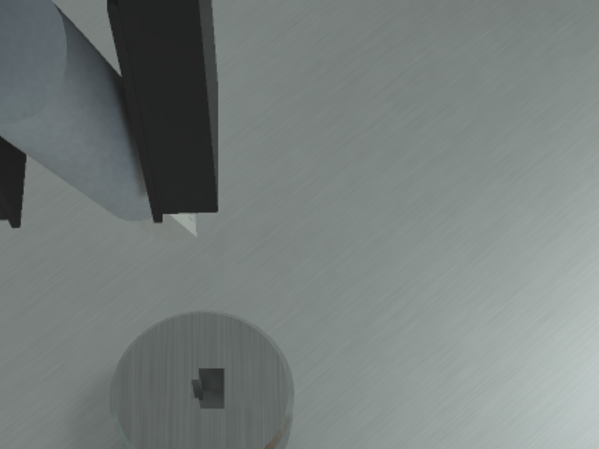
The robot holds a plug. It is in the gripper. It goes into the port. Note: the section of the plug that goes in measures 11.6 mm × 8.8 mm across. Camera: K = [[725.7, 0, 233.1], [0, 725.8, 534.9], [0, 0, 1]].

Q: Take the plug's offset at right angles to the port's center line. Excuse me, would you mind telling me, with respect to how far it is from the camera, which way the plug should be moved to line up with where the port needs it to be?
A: Farther from the camera
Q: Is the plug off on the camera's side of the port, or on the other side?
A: the camera's side
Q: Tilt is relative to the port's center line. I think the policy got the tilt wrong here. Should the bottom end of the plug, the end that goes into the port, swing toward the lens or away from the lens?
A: toward
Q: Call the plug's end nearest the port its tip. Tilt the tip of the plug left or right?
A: Left
